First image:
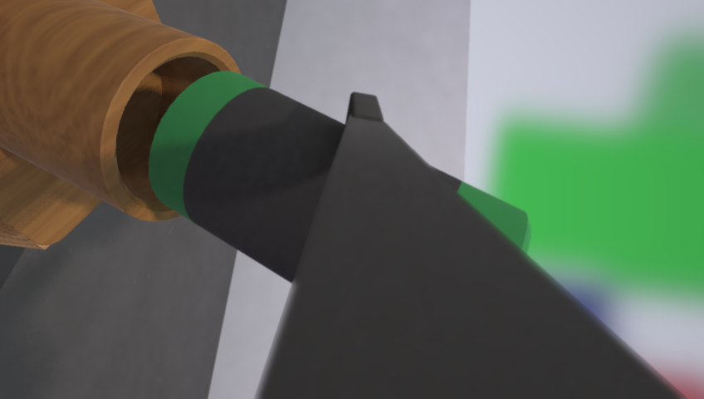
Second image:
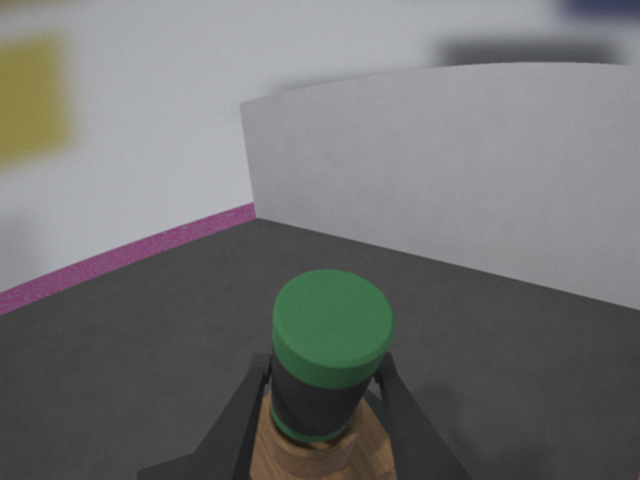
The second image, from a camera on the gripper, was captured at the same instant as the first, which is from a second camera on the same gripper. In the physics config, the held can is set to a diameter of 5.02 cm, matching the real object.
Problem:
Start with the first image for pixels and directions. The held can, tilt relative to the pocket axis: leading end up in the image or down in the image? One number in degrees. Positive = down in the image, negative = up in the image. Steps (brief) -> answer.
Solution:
Leading end at x=207, y=141
30 mm back along its center line: x=280, y=181
If it were straight, that would be at x=282, y=174
The difference has a component of 7.3 px down in the image
At about 3.12 px/mm, that's 7.3 / 3.12 = 2.3 mm
Its back end leans asin(2.3 / 30) = 4° that way, so its leading end points up in the image
=> -4
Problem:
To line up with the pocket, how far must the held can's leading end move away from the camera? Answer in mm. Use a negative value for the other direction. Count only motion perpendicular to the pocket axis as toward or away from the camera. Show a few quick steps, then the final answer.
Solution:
The first image: leading end at x=207, y=141, pocket at x=189, y=136
The second image: leading end at x=311, y=406, pocket at x=313, y=411
Let g be the gap along the axis, d the offset away from the first image's camera, and s the offset downward in the first image
s ≈ -1.0 mm
In the first image it looks 5.7 mm out along the axis: 0.78 g + 0.62 d = 5.7
In the second image it looks -1.4 mm across the axis (right is positive): 0.49 d + 0.87 s = -1.4
Solving: g = 8.2 mm, d = -1.1 mm
=> 1.1
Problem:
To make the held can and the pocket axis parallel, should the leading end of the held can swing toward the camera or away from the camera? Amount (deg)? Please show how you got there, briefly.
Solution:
Leading end at x=207, y=141
30 mm back along its center line: x=280, y=181
If it were straight, that would be at x=282, y=174
The difference has a component of 0.4 px away from the camera
At about 1.29 px/mm, that's 0.4 / 1.29 = 0.3 mm
Its back end leans asin(0.3 / 30) = 1° that way, so its leading end points toward the camera
=> away, 1°
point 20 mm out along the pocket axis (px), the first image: x=236, y=157
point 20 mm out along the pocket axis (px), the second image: x=314, y=397
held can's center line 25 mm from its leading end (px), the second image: x=315, y=390
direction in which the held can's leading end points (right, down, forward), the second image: [-0.12, 0.76, 0.64]
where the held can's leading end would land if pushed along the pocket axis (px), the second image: x=310, y=411
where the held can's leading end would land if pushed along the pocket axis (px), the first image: x=188, y=133
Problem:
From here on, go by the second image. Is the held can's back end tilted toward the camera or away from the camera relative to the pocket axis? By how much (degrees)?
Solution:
toward, 2°
